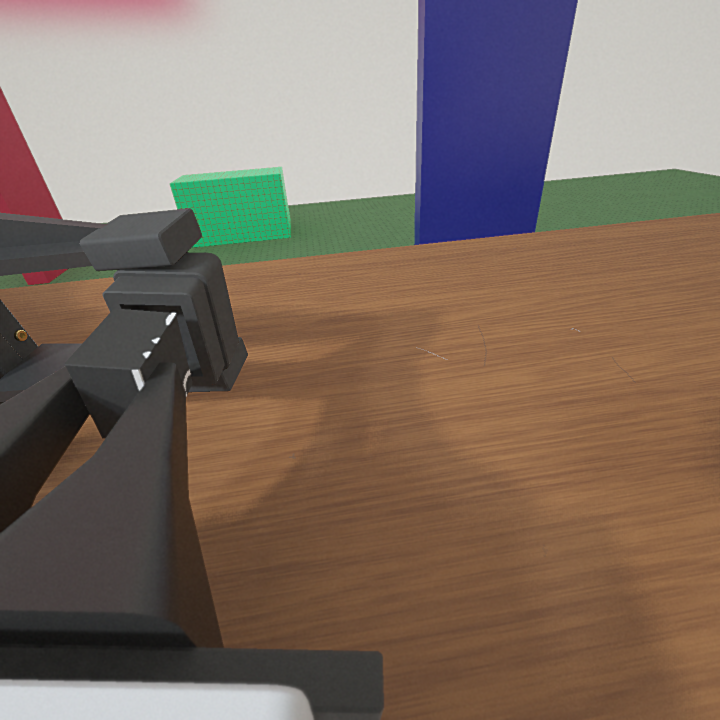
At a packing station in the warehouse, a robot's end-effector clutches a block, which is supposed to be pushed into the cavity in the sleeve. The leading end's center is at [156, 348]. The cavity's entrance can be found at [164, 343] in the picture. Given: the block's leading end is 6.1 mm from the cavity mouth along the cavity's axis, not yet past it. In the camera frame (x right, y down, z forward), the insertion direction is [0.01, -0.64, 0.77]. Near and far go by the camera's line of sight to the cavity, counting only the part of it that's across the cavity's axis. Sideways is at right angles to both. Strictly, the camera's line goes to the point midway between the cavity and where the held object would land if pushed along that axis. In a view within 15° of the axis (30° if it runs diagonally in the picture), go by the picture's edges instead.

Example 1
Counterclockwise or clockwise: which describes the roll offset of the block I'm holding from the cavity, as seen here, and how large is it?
Clockwise, 4°.

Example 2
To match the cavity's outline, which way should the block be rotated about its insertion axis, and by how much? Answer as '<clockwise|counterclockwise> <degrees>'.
counterclockwise 4

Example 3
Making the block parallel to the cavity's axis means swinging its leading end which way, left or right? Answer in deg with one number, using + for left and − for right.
-1

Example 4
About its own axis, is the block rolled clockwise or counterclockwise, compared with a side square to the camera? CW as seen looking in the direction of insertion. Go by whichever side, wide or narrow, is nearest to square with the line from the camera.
counterclockwise

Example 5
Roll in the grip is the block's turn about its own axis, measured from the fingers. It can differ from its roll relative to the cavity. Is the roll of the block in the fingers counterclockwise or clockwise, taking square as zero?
clockwise

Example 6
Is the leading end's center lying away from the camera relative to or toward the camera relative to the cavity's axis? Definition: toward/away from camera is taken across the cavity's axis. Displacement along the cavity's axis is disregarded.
toward

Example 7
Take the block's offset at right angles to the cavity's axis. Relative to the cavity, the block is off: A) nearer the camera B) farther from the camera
A
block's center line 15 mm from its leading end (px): [134, 383]
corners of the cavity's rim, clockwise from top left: [119, 304], [180, 305], [203, 376], [150, 375]
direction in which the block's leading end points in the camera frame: [-0.01, -0.64, 0.77]
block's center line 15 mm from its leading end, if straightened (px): [133, 383]
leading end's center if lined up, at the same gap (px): [156, 355]
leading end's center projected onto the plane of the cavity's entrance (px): [165, 335]
